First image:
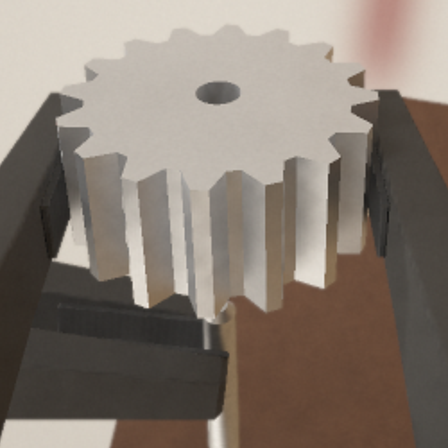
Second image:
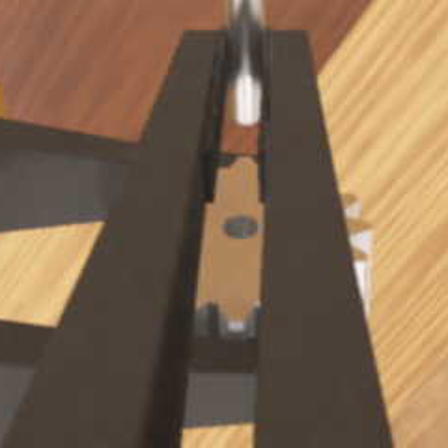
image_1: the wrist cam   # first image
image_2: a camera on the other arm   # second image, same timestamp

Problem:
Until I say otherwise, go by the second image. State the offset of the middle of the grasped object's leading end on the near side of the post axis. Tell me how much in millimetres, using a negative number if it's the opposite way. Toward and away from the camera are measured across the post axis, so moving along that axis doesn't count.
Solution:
-1.7
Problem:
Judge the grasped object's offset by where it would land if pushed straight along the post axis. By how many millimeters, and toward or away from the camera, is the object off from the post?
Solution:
1.7 mm away from the camera.
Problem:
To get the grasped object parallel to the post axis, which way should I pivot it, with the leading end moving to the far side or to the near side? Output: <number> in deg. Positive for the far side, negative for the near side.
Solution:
0
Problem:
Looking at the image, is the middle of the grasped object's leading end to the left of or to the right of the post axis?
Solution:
left
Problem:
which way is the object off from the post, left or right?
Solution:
left
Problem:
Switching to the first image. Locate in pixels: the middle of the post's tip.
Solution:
(218, 305)
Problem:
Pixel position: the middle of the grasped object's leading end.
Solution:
(222, 206)
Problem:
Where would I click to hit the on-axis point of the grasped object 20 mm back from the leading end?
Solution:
(218, 105)
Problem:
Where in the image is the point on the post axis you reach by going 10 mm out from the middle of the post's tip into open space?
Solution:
(216, 263)
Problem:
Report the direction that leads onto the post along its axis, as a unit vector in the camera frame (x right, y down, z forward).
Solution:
[0.01, 0.90, 0.44]
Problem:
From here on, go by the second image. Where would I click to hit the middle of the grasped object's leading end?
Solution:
(241, 227)
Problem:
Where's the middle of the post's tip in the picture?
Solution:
(247, 120)
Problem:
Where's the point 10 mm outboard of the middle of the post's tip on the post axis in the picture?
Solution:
(248, 168)
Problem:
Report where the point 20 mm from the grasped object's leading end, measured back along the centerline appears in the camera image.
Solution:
(243, 309)
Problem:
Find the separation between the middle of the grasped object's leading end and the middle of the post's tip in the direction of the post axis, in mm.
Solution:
24.2 mm
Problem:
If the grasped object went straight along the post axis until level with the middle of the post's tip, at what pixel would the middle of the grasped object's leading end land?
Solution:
(238, 116)
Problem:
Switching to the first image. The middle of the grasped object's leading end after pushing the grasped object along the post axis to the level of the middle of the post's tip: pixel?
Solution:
(226, 311)
